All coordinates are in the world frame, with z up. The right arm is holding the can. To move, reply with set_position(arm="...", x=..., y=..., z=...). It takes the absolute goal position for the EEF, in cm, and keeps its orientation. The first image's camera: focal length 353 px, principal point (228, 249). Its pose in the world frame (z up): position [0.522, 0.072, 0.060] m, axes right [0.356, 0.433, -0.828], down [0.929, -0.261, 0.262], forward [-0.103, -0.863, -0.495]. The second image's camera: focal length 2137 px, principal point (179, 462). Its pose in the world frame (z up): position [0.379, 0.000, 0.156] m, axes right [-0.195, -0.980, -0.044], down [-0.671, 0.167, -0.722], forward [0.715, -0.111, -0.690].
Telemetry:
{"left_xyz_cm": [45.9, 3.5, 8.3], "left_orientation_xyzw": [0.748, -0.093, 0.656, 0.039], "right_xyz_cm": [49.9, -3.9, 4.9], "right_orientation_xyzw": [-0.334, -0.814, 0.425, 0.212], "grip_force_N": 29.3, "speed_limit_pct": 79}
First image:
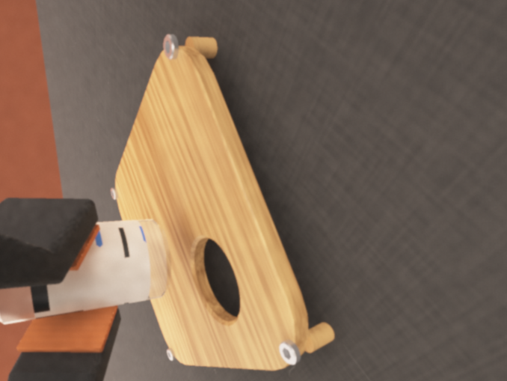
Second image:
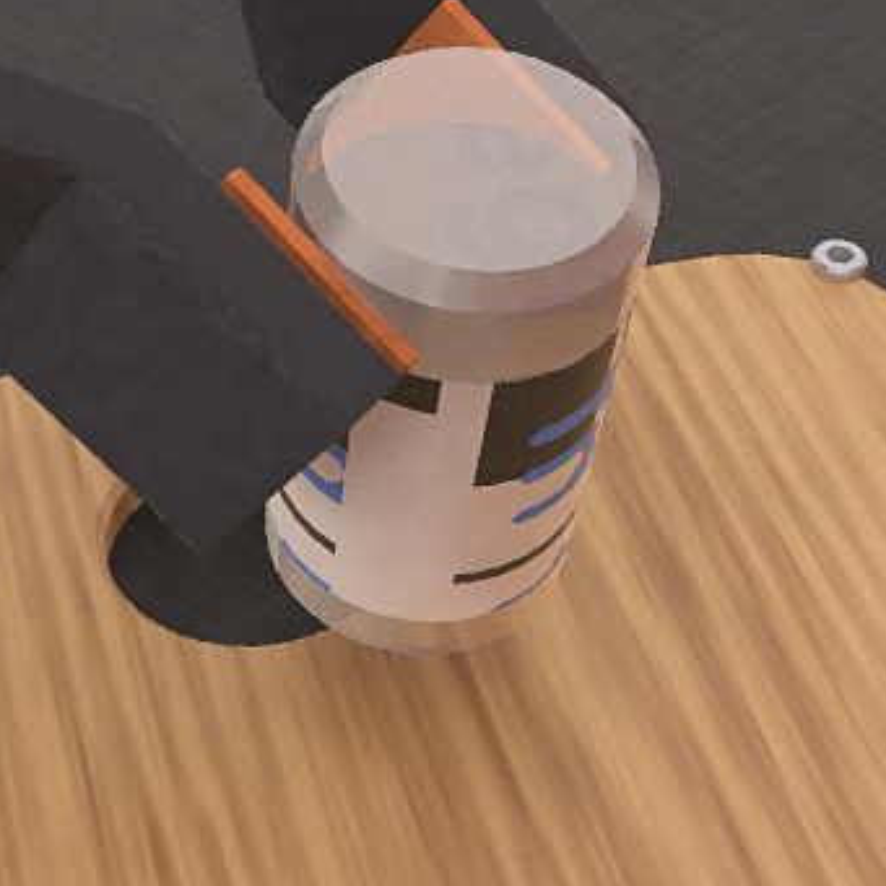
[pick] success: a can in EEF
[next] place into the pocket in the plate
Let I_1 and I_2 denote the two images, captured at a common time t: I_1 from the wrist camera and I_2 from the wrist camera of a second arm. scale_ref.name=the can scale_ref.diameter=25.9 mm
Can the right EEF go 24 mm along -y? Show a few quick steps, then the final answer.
Now at [49.9, -3.9, 4.9]
Move by [0.0, -2.4, 0.0]
x: 49.9 + 0.0 = 49.9
y: -3.9 - 2.4 = -6.3
z: 4.9 + 0.0 = 4.9
Final answer: set_position(arm="right", x=49.9, y=-6.3, z=4.9)
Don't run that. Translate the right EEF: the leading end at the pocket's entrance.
set_position(arm="right", x=51.3, y=-2.7, z=4.0)
